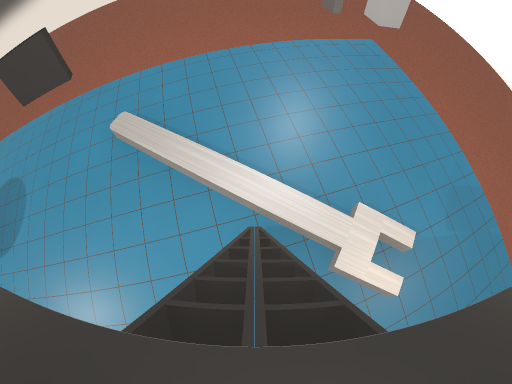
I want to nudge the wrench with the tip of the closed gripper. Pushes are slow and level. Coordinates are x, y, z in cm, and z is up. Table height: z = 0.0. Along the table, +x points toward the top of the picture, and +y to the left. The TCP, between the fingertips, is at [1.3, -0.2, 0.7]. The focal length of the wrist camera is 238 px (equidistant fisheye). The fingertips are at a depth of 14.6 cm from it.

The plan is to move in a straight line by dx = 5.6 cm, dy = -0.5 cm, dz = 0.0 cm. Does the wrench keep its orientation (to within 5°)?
No.

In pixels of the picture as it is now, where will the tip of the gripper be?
[262, 161]

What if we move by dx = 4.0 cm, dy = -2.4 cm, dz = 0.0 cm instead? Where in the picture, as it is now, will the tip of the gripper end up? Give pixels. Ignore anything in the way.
[290, 181]

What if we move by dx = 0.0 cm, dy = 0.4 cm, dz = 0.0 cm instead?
[247, 239]

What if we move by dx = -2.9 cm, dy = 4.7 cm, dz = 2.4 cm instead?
[164, 280]

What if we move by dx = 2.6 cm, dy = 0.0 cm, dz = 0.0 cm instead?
[254, 200]

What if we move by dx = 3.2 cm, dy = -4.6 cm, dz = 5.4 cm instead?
[349, 147]
